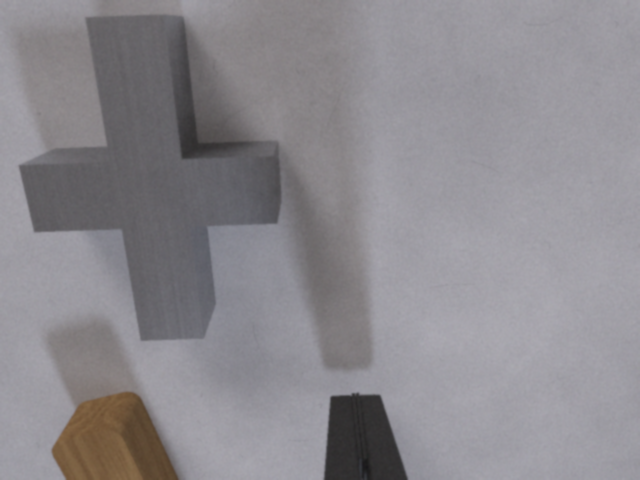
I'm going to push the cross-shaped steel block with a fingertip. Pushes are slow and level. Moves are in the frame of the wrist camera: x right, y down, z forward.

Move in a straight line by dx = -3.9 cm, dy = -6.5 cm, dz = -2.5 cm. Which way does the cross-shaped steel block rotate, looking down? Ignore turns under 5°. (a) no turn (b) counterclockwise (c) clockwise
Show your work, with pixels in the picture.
The push goes from (355, 404) to (213, 186).
In the picture, it goes mostly up.
The center of mass is at (161, 184).
The push's line passes right of the center of mass.
Pushing up, right of the center of mass, turns it counterclockwise.
Answer: b
